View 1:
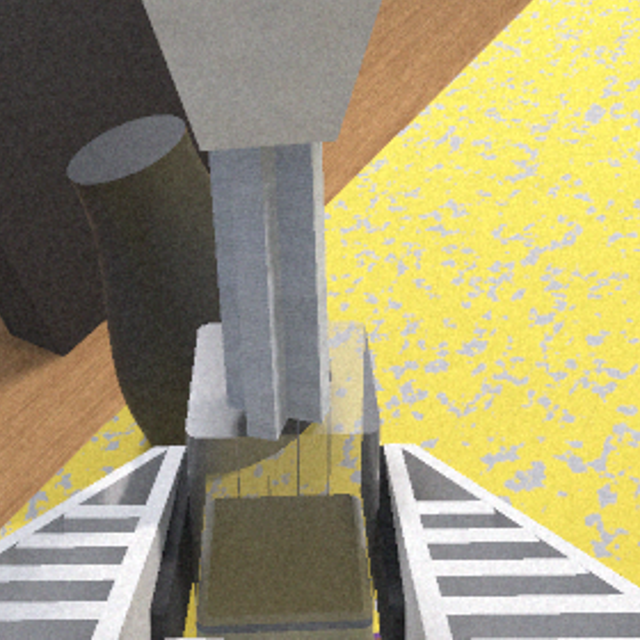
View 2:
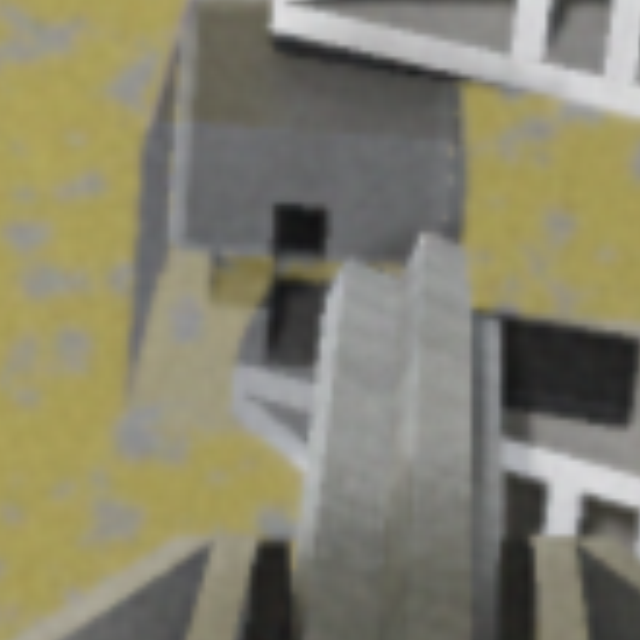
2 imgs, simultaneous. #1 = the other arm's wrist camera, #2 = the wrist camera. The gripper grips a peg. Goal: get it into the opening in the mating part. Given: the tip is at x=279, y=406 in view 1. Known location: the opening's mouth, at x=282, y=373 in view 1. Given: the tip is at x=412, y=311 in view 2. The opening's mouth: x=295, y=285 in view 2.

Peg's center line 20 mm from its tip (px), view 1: x=266, y=178
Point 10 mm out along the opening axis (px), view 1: x=281, y=272
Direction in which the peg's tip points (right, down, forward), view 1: [0.03, 0.95, 0.33]
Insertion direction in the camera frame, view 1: [-0.01, 0.94, 0.34]
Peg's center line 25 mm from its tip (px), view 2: x=397, y=628
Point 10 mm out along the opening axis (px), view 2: x=284, y=384
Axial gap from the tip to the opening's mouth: 1.1 mm
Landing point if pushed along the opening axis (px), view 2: x=412, y=301
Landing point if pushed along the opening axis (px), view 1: x=279, y=417

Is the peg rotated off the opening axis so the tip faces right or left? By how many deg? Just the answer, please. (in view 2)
Right, 1°

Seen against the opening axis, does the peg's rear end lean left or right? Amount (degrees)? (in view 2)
Left, 1°

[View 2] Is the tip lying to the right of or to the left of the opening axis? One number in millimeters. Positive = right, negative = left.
5.6

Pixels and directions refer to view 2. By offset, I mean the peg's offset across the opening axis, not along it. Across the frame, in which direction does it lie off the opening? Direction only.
right

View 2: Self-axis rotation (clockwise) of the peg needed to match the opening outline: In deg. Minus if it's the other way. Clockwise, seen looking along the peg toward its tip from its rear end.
-20

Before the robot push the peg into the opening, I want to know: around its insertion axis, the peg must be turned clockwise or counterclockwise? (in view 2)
Counterclockwise

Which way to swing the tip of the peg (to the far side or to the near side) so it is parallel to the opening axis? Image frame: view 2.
Far side

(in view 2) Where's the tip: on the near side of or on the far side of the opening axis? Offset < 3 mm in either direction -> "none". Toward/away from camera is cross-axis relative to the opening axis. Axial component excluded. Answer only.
none
